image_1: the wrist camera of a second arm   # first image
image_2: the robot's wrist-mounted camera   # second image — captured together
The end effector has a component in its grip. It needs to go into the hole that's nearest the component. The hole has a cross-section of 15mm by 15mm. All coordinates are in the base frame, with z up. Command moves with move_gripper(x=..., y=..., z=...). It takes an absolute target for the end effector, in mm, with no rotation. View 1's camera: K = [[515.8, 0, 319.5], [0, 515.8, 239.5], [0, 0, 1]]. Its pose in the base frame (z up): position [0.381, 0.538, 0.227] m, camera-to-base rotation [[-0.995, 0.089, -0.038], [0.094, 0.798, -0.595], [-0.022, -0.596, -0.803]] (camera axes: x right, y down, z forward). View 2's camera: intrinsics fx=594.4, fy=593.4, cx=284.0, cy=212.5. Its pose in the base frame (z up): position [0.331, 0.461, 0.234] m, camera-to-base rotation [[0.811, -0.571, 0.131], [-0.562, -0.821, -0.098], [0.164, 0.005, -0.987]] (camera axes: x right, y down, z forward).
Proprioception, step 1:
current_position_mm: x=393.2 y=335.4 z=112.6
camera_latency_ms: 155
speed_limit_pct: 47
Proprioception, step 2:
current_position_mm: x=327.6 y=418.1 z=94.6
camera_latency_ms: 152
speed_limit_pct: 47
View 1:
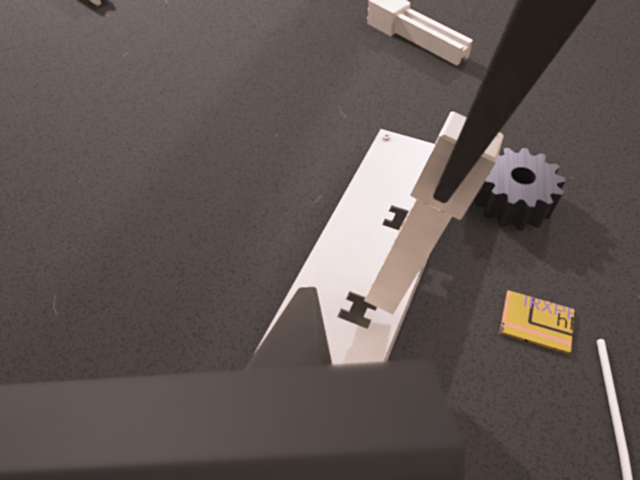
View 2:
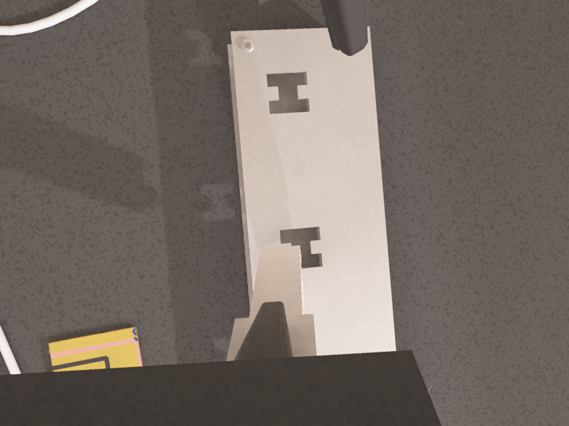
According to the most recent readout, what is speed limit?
47%
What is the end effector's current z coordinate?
94.6
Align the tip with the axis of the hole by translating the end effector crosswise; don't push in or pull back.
move_gripper(x=338.0, y=417.1, z=94.6)
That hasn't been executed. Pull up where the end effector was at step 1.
x=393.2 y=335.4 z=112.6
